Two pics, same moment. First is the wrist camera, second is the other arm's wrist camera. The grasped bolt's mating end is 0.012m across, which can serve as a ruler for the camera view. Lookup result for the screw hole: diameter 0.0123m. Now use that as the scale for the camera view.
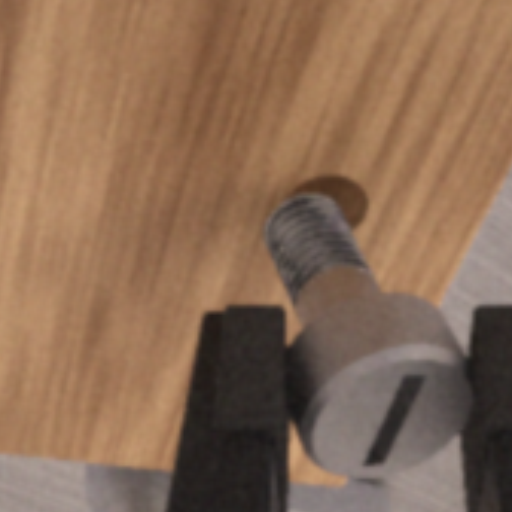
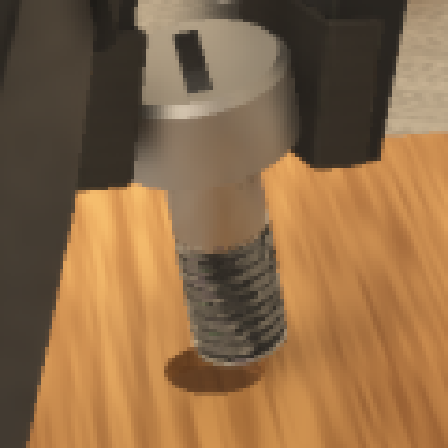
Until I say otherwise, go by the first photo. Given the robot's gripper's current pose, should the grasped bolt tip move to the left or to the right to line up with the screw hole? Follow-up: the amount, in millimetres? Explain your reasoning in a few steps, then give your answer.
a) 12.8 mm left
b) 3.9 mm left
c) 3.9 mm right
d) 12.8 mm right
Tip at (302, 224), screw hole at (326, 208)
Gap along the axis ≈ 2.4 mm
Pushed straight in, it lands at (300, 213)
Its miss has a component of 27.1 px to the left
Scale that way ≈ 6.91 px/mm
Offset = 27.1 / 6.91 = 3.9 mm
So: c
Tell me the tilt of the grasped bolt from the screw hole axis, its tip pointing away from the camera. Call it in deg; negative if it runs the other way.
0
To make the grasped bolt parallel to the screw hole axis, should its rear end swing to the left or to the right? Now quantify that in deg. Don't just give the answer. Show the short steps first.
Tip at (302, 224)
30 mm back along its center line: (368, 367)
If it were straight, that would be at (330, 378)
The difference has a component of 39.8 px to the right
At about 7.99 px/mm, that's 39.8 / 7.99 = 5.0 mm
Its rear end leans asin(5.0 / 30) = 10° that way, so its tip points to the left
So: 10 degrees left
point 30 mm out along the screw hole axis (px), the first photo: (357, 358)
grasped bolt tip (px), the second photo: (241, 341)
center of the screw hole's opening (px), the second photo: (215, 368)
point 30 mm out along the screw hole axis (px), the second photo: (211, 143)
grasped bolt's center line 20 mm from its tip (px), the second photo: (217, 202)
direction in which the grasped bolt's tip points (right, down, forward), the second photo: [0.11, 0.92, 0.38]
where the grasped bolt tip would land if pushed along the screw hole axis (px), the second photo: (241, 359)
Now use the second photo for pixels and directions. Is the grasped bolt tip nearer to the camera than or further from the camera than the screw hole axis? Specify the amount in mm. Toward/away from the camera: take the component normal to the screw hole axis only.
2.2 mm further
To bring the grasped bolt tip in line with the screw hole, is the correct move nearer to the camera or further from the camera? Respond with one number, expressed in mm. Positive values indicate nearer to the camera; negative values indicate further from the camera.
2.2
